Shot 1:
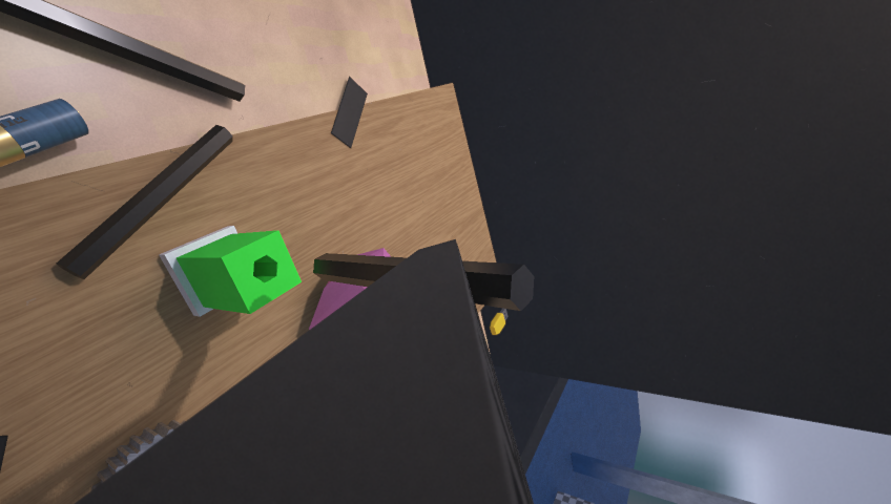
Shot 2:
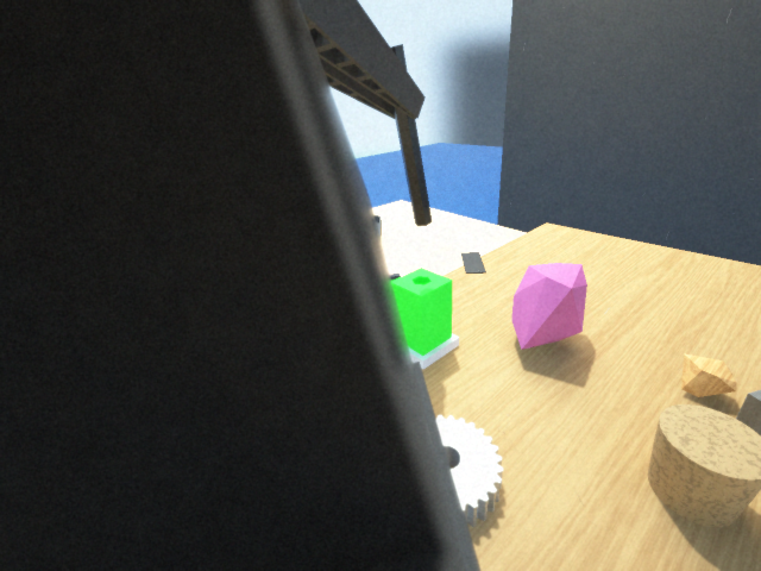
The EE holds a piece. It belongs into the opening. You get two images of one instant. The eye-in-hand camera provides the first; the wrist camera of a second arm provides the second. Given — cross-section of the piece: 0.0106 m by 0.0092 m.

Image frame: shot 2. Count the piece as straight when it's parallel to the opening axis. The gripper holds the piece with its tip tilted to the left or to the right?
The tip is tilted to the right.
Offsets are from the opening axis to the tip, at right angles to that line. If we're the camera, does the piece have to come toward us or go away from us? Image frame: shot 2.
toward us
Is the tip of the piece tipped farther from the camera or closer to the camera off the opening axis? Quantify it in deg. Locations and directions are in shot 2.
farther, 5 deg
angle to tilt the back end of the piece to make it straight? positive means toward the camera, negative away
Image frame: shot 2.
-5°
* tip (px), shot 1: (324, 266)
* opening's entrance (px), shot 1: (265, 269)
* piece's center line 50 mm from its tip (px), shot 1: (407, 275)
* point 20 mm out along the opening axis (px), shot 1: (292, 269)
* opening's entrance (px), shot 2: (421, 280)
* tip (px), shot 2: (423, 222)
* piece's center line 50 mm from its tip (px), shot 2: (408, 135)
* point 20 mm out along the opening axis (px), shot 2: (420, 250)
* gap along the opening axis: 36.8 mm
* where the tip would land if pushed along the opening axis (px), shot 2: (424, 278)
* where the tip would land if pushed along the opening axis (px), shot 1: (271, 265)
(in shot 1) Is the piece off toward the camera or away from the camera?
away from the camera
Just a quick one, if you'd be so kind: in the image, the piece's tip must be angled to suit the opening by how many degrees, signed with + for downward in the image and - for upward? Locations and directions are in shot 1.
+3°
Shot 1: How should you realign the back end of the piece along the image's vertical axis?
Tilt it up
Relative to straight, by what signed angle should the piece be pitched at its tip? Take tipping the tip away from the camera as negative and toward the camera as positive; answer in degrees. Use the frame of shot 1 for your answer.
+9°
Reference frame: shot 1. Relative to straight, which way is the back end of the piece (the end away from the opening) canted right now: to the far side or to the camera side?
Camera side
